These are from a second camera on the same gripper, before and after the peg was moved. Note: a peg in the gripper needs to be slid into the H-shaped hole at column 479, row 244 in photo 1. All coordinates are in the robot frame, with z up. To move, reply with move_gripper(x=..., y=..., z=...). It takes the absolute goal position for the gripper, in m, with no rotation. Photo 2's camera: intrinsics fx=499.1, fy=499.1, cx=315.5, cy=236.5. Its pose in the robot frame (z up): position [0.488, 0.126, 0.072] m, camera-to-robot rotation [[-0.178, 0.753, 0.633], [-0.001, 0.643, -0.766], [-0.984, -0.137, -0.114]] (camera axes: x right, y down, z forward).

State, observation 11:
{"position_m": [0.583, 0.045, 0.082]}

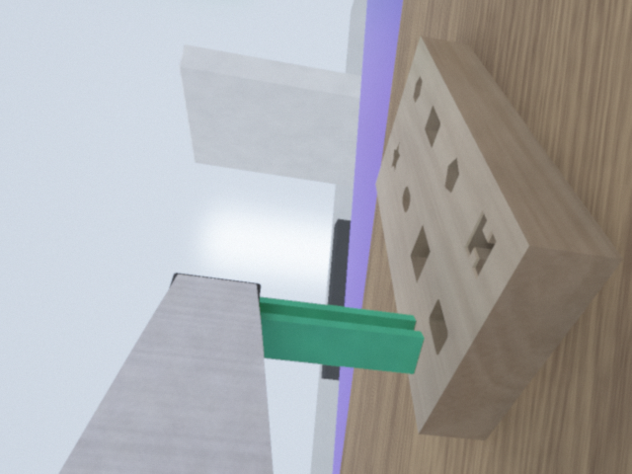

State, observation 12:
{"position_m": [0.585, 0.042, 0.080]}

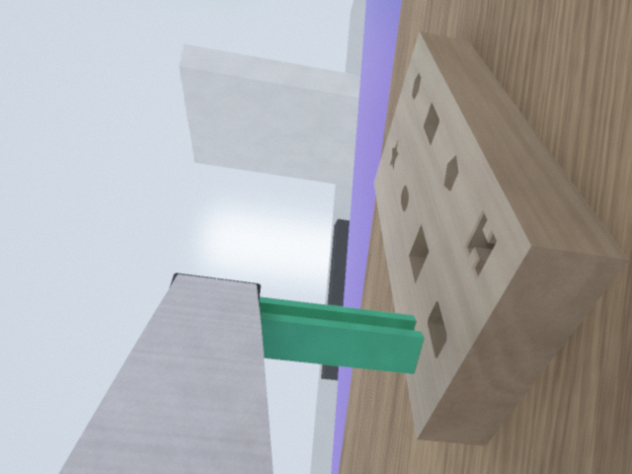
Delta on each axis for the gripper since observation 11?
[0.002, -0.003, -0.002]
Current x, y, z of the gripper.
[0.585, 0.042, 0.080]
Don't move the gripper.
move_gripper(x=0.585, y=0.042, z=0.080)
